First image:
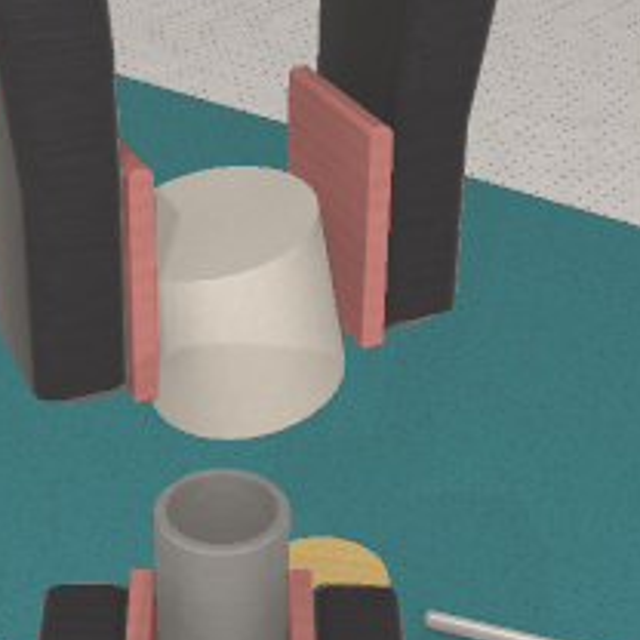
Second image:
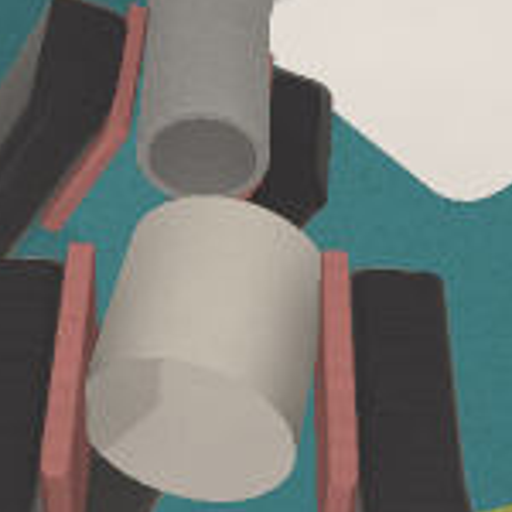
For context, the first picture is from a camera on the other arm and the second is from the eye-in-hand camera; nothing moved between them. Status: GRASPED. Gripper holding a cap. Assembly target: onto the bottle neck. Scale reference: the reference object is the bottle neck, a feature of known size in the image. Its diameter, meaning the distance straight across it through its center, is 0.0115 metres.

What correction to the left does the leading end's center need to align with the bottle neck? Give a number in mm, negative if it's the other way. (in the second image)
2.6
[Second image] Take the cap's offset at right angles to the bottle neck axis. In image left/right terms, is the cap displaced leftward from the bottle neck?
No
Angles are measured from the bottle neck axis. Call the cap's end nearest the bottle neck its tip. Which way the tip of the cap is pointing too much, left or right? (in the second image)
It points too much to the right.
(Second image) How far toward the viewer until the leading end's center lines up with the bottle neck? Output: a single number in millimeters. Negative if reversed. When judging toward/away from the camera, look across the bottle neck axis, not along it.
-0.7
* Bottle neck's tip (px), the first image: (222, 508)
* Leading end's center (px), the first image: (247, 375)
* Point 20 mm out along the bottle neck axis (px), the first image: (221, 300)
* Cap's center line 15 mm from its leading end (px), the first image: (215, 222)
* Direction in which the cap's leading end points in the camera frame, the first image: [0.17, 0.87, 0.47]
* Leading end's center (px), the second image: (229, 265)
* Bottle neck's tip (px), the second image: (202, 157)
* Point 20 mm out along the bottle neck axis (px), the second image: (192, 355)
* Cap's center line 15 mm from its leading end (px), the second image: (185, 430)
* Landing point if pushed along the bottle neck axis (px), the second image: (233, 153)
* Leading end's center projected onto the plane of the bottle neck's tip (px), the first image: (247, 495)
